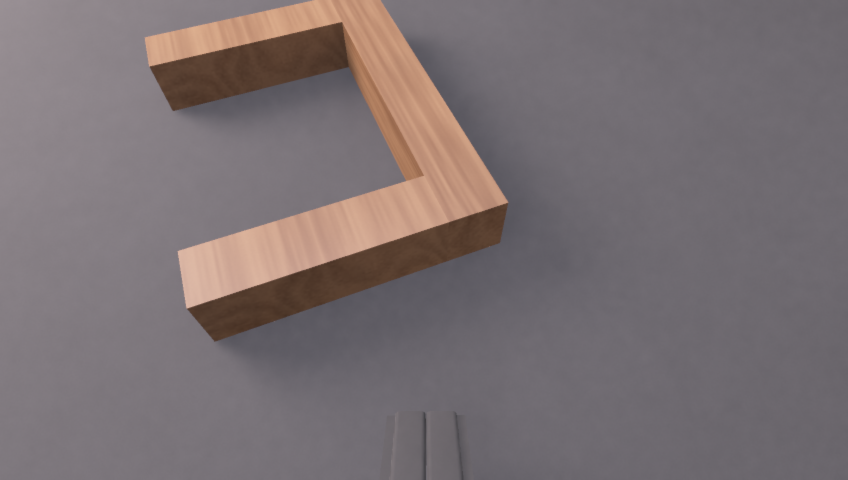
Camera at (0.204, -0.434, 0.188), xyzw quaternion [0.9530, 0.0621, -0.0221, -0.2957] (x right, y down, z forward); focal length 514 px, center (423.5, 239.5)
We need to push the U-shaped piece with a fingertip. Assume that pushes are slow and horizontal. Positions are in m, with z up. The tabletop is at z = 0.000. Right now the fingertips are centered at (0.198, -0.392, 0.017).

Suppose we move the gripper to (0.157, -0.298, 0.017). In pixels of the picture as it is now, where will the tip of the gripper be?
(358, 195)

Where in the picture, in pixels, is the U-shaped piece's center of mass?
(339, 123)

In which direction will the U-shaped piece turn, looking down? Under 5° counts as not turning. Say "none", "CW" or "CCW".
none

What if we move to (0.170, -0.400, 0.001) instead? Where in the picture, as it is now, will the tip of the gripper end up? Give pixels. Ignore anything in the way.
(341, 457)

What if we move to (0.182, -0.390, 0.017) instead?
(378, 420)
